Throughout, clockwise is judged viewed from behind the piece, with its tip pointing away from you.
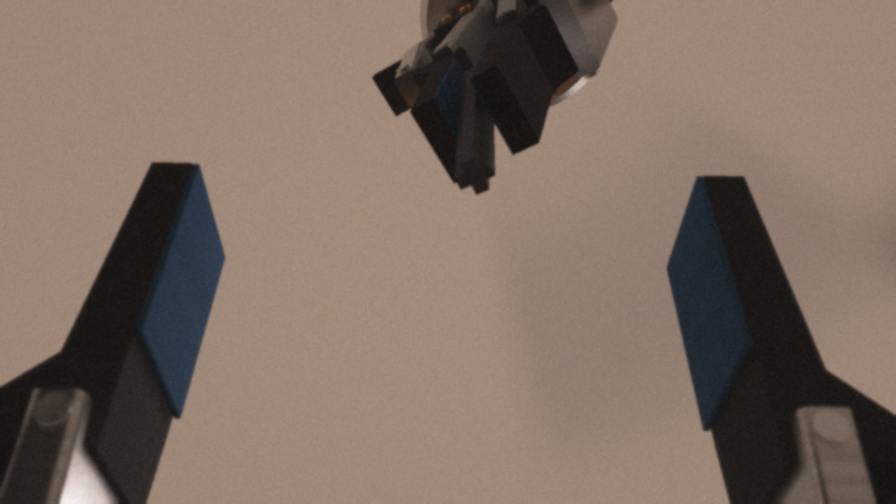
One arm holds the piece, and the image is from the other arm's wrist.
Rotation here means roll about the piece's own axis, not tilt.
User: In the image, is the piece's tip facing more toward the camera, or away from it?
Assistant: toward
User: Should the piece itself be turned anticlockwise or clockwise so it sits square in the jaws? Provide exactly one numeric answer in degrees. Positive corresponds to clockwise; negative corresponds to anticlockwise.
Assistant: 5
